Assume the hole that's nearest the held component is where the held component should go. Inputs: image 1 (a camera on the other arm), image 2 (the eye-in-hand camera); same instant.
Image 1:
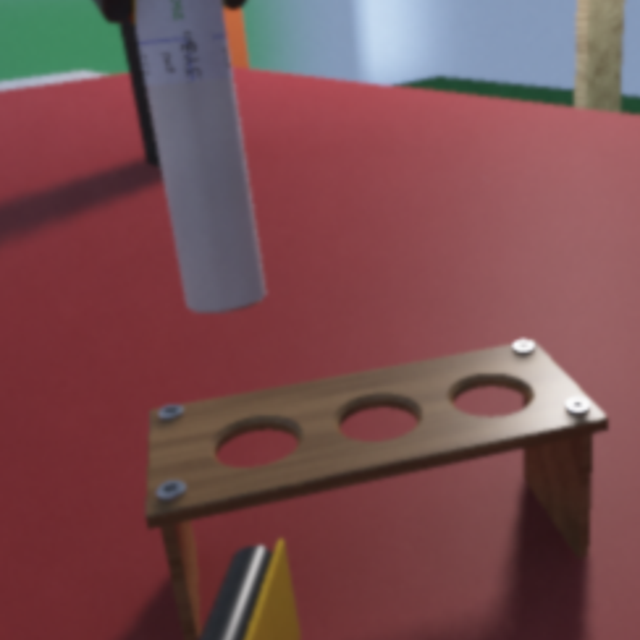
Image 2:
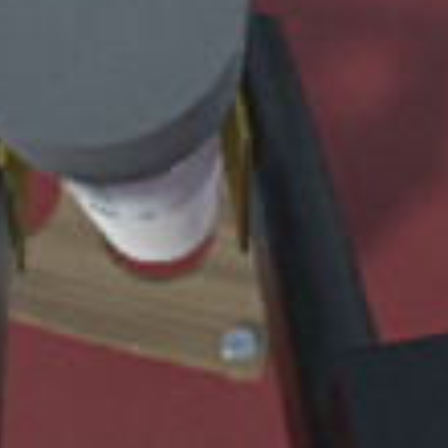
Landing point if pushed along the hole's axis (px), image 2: (162, 253)
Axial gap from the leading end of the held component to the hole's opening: 34.2 mm
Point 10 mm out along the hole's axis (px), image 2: (159, 212)
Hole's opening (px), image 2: (161, 225)
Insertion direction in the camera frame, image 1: [0.05, 0.92, 0.38]

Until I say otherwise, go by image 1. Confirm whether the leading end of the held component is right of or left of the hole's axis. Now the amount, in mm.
Left, 1.8 mm
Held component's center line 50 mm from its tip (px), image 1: (190, 78)
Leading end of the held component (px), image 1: (227, 302)
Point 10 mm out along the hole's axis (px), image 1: (250, 403)
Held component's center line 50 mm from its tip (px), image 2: (136, 142)
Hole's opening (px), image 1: (256, 439)
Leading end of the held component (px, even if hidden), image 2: (158, 206)
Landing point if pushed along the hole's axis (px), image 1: (247, 430)

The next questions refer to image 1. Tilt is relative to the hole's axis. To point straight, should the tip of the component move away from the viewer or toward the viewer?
away

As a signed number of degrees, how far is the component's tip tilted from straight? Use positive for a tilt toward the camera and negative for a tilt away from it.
+7.1°

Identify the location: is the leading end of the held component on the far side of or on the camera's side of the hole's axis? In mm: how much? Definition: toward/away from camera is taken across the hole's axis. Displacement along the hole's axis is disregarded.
Far side, 5.2 mm

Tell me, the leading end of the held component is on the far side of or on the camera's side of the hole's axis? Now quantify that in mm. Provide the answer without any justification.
Far side, 5.2 mm
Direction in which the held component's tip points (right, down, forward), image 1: [0.09, 0.96, 0.27]

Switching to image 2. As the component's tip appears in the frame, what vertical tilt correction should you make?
Tip tilted down

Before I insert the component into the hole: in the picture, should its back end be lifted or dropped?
Lifted
